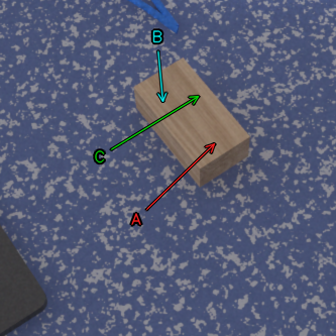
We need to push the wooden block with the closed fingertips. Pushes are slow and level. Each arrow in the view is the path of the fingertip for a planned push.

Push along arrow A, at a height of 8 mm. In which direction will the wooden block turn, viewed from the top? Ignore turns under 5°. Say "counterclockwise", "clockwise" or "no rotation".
counterclockwise
